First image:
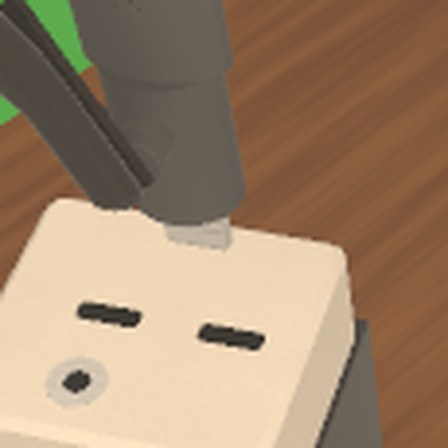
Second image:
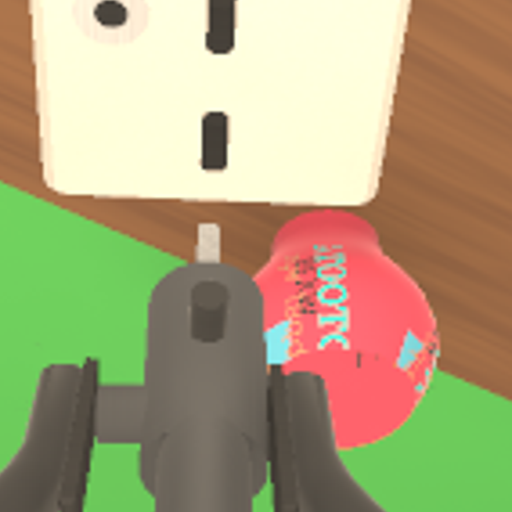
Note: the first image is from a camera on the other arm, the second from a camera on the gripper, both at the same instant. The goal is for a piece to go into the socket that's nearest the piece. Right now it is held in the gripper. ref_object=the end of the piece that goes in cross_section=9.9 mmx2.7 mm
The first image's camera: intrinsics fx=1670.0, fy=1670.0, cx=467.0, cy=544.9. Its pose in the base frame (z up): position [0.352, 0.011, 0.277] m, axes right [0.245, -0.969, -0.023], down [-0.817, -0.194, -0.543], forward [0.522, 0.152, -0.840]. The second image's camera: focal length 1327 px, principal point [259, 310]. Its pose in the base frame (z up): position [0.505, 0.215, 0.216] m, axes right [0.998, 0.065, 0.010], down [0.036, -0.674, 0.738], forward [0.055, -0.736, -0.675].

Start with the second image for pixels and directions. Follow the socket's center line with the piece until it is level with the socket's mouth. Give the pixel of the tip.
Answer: [210, 135]
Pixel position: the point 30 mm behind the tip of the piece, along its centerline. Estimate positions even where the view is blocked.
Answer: [204, 438]
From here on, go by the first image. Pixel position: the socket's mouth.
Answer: [231, 337]
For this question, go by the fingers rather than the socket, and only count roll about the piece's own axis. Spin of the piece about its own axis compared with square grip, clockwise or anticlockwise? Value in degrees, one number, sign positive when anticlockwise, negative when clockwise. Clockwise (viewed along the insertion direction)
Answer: 0
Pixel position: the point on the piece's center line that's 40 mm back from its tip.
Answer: [149, 20]
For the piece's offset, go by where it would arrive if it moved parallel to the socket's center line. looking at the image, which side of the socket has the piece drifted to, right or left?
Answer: left
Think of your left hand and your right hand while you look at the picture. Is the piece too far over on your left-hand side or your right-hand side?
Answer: It's too far over on the left-hand side.
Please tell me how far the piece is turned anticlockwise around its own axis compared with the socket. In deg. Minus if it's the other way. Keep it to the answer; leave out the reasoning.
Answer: 0
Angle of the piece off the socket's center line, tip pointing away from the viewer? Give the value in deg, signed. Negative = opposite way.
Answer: 0
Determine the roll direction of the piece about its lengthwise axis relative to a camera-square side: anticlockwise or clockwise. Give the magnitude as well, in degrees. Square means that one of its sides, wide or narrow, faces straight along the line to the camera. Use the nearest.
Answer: Clockwise, 29°
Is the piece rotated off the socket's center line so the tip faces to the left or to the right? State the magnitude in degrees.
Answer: 0°
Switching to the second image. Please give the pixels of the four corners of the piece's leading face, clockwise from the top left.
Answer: [198, 223], [219, 223], [216, 276], [196, 275]
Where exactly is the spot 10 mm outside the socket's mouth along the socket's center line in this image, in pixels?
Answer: [214, 190]
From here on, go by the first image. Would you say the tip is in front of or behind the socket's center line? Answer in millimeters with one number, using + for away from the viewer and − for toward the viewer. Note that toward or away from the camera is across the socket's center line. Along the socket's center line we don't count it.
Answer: 0
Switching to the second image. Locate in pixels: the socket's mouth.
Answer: [214, 142]
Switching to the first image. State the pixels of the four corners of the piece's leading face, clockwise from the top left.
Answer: [172, 228], [233, 238], [227, 251], [167, 240]
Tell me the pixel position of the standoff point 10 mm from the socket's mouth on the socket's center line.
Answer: [221, 295]
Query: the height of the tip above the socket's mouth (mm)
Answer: 23 mm
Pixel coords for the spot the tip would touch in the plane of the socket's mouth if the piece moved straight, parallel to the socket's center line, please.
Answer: [222, 338]
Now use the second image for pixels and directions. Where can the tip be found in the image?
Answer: [207, 250]
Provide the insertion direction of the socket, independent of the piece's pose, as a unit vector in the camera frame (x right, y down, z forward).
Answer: [-0.01, -0.74, 0.68]
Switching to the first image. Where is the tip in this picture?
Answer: [200, 239]
